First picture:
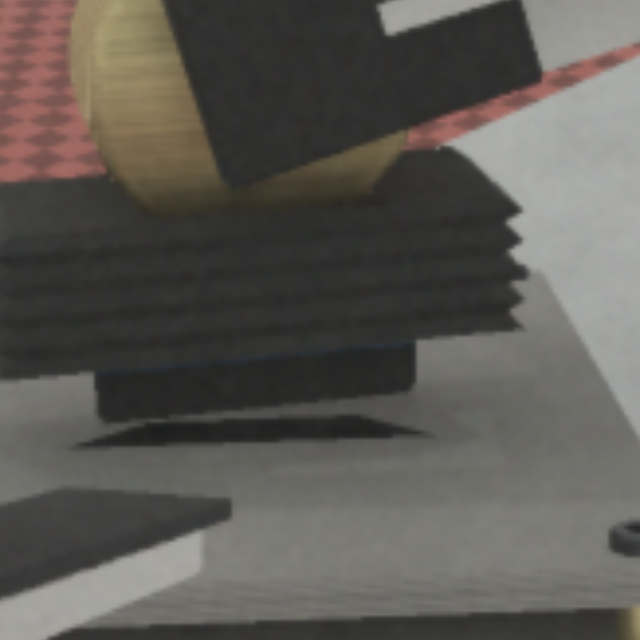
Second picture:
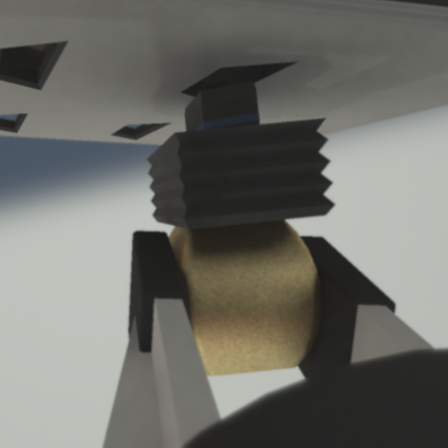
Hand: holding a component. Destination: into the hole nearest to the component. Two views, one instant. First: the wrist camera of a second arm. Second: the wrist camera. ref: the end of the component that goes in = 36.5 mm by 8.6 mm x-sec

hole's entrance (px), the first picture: (252, 430)
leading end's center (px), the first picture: (253, 395)
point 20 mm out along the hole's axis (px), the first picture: (246, 255)
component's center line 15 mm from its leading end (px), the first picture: (248, 269)
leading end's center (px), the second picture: (212, 98)
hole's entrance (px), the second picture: (224, 83)
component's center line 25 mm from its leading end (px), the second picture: (225, 222)
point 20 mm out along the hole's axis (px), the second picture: (222, 181)
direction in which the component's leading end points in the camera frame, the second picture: [-0.10, -0.99, 0.03]
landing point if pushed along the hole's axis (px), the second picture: (212, 82)
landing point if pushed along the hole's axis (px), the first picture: (254, 424)
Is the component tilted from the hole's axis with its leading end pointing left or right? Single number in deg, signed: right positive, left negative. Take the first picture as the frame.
0
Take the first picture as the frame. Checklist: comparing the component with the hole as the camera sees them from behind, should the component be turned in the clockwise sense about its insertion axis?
Yes
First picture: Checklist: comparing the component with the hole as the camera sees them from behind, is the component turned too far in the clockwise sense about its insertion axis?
No
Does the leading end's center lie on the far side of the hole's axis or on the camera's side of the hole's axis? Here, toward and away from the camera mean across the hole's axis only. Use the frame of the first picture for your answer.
far side
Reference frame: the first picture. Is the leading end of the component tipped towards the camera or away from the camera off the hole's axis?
away
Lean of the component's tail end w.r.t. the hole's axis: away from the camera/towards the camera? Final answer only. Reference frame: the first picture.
towards
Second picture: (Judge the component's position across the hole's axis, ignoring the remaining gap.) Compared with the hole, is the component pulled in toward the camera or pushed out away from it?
Pulled in
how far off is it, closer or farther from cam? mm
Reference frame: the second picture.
closer, 1.1 mm
